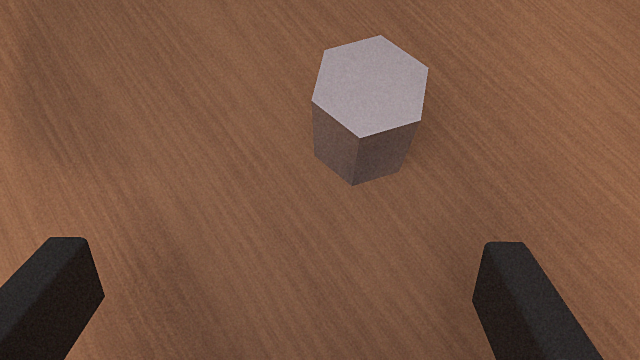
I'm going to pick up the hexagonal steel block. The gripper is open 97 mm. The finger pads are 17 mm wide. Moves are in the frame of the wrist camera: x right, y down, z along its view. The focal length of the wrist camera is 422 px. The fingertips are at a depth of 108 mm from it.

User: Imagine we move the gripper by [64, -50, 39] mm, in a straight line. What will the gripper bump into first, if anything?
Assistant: The hexagonal steel block
